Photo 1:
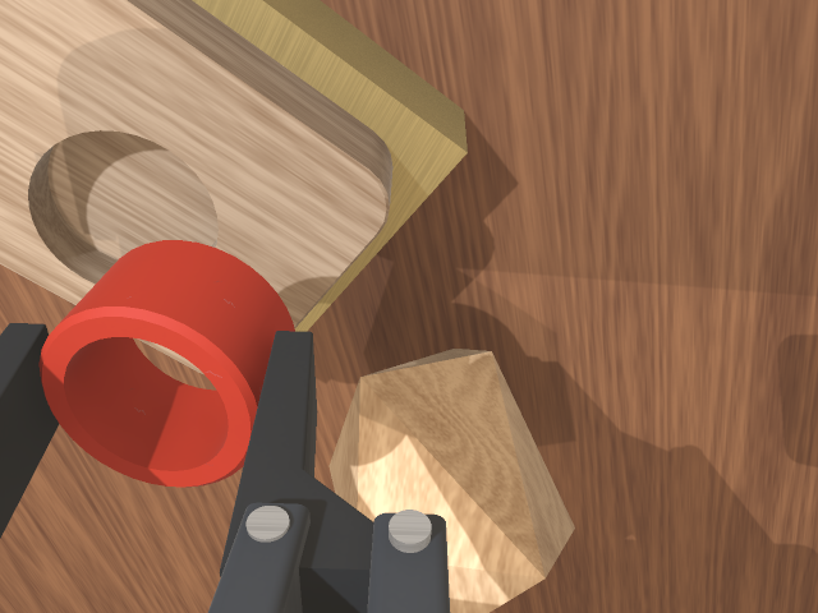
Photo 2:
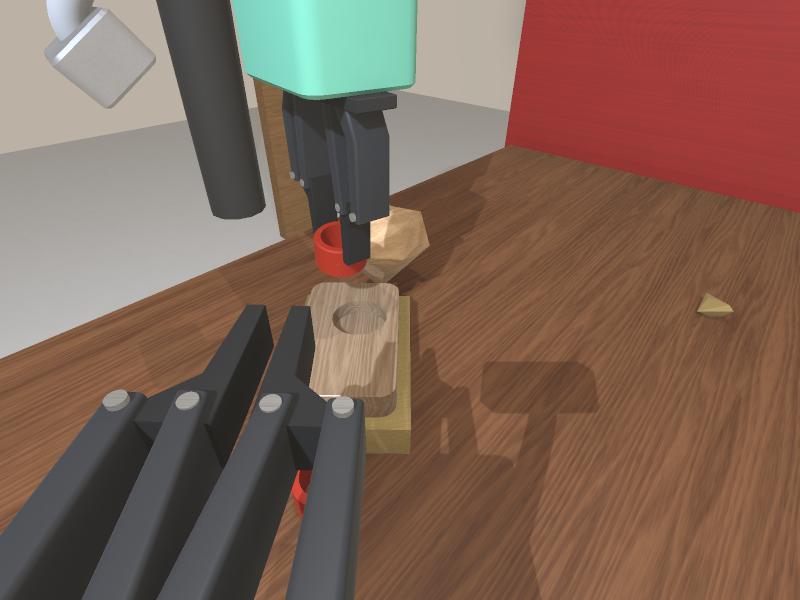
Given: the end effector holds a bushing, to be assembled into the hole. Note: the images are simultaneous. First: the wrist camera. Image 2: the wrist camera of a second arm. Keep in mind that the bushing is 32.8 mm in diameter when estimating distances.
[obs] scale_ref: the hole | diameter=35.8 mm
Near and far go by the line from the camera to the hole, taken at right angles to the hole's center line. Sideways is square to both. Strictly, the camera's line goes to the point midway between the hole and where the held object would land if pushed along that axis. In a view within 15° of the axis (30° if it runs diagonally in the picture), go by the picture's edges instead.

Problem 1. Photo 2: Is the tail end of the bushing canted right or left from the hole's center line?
Right
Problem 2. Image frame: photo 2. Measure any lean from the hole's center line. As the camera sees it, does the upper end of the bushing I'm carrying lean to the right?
Yes
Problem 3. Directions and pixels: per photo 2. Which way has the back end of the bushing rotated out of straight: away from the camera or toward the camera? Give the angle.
Toward the camera, 9.1°
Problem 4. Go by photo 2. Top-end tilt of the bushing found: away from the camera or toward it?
The top end is tilted 9.1° toward the camera.
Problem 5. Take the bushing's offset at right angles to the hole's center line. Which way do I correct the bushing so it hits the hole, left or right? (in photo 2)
right
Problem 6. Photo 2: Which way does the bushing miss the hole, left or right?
left
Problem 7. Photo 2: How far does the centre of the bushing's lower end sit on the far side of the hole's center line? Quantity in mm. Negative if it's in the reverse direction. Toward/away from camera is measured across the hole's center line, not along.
+19.3
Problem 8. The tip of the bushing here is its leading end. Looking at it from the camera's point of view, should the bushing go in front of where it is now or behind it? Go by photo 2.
front
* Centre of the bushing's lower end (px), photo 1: (198, 330)
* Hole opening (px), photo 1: (124, 217)
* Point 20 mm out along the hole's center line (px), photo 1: (90, 276)
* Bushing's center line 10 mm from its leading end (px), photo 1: (172, 367)
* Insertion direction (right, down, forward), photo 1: [0.02, -0.59, 0.81]
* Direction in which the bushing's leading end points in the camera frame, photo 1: [0.18, -0.54, 0.82]
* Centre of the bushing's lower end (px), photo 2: (341, 259)
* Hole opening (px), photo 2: (359, 316)
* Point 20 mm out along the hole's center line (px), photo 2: (358, 292)
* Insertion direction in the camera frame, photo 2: [-0.01, 0.81, 0.58]
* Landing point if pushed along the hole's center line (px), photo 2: (344, 300)
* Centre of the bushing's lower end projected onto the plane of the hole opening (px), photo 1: (236, 226)
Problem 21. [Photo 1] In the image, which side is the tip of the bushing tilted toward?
Right
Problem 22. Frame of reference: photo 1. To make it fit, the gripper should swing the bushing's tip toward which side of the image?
Left
